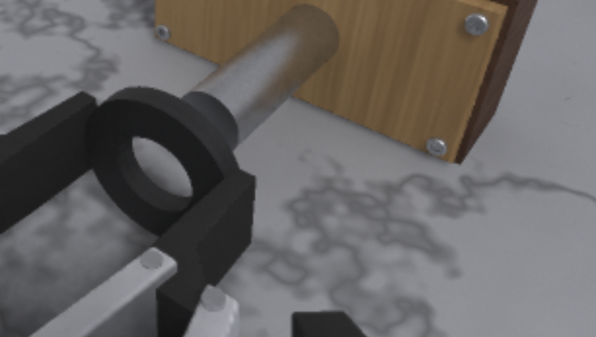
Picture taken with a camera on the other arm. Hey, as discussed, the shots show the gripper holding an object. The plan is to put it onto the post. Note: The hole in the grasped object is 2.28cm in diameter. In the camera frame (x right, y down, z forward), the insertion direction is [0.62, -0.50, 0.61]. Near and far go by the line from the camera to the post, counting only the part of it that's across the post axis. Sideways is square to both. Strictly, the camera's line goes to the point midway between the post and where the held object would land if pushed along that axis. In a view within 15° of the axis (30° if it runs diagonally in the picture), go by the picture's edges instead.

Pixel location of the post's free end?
[207, 123]
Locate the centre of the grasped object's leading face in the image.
[168, 160]
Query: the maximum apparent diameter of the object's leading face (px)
174 px
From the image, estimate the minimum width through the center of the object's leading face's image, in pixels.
106 px
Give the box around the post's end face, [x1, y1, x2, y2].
[177, 91, 239, 155]
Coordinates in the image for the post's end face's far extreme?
[190, 139]
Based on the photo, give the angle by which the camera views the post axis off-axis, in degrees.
49.2 degrees
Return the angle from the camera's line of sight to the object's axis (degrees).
52.3 degrees
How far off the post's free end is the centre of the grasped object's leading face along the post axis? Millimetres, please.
19.2 mm
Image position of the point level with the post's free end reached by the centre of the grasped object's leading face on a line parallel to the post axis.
[210, 123]
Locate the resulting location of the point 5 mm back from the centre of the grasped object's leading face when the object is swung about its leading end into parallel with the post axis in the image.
[156, 171]
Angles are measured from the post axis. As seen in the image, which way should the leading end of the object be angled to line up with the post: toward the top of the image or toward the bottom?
bottom
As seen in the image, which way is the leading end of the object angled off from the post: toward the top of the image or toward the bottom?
top
